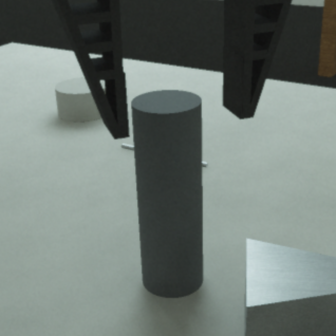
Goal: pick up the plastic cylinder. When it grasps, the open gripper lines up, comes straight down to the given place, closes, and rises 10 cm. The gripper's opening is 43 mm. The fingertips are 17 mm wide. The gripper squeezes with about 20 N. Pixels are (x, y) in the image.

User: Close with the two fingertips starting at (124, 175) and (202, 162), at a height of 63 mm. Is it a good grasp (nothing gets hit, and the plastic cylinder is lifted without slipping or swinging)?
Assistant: Yes
